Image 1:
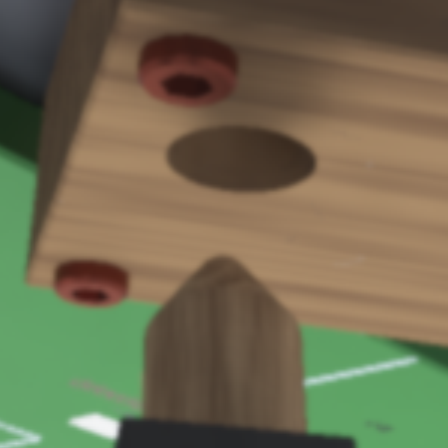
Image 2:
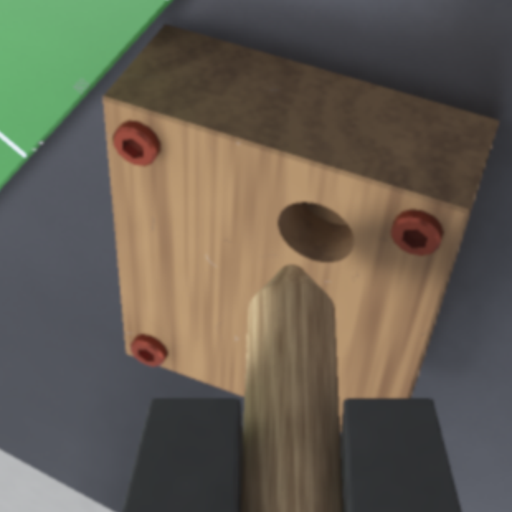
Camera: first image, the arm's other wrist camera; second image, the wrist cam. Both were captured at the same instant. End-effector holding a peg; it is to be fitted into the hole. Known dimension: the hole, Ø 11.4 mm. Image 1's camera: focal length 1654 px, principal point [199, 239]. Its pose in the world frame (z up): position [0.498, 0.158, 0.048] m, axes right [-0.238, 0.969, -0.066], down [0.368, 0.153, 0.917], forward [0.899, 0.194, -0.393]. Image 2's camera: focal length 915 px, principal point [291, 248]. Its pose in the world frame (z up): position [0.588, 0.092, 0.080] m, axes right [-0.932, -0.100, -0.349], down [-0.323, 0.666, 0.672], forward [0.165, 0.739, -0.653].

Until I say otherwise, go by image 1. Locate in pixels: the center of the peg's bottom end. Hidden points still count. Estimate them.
[222, 270]

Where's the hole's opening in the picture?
[241, 160]

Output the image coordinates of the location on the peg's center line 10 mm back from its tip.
[223, 378]

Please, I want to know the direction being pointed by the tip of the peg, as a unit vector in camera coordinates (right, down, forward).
[0.00, -0.73, 0.69]

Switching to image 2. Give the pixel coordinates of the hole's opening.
[315, 233]

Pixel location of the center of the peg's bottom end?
[291, 272]

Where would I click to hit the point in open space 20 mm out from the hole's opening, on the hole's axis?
[262, 338]

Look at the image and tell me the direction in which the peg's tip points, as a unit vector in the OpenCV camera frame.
[0.00, -0.73, 0.69]

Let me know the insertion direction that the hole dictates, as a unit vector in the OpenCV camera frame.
[0.35, -0.67, 0.65]

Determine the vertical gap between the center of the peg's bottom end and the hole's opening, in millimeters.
8.9 mm

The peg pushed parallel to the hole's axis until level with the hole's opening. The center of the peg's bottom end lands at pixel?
[314, 228]

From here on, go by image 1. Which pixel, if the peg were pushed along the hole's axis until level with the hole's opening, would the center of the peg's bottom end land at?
[229, 160]

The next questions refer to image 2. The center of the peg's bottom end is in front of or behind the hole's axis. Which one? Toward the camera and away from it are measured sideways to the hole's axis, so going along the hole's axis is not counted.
in front

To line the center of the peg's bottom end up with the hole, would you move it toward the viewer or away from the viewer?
away

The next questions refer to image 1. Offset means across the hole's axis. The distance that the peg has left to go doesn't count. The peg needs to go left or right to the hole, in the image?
Right

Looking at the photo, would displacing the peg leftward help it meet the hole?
No

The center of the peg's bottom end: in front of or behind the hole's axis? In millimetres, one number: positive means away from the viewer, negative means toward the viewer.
0.1
